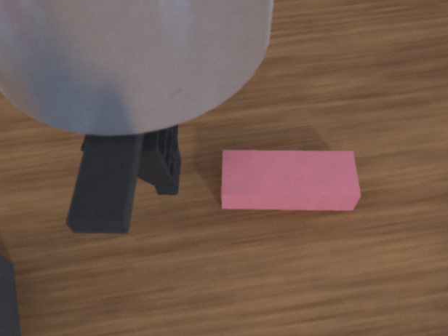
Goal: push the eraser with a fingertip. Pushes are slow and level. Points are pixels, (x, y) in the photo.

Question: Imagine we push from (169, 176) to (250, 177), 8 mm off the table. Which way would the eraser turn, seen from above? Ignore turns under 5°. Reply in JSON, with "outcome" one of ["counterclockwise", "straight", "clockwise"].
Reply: {"outcome": "straight"}
